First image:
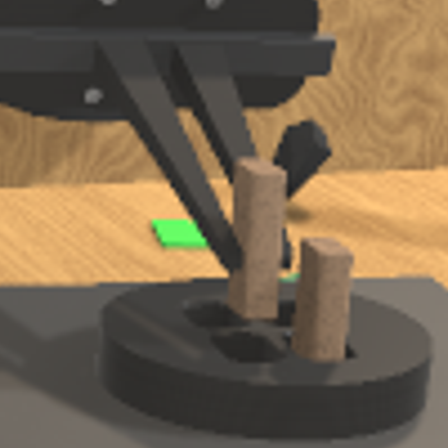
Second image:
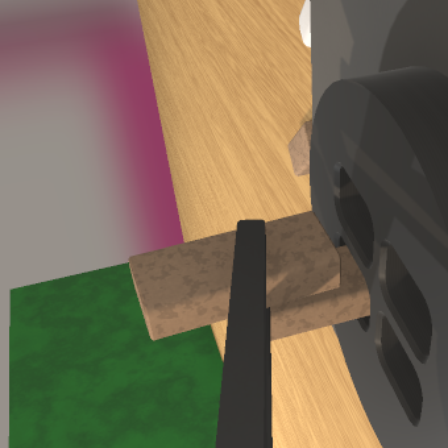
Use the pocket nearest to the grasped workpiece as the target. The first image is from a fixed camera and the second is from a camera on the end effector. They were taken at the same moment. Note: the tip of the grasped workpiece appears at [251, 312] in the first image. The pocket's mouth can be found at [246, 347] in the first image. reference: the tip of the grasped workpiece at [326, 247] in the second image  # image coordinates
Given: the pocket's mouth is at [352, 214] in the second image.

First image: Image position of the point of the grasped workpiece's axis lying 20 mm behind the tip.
[256, 240]
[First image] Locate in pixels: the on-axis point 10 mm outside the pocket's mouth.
[249, 312]
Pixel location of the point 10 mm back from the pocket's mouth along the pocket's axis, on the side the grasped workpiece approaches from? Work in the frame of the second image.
[309, 224]
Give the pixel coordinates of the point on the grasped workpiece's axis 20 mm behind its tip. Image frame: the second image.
[237, 271]
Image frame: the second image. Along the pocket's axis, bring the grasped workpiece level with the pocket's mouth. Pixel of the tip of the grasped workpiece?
[361, 239]
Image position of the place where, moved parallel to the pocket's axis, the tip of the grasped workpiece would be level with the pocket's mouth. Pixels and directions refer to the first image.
[249, 340]
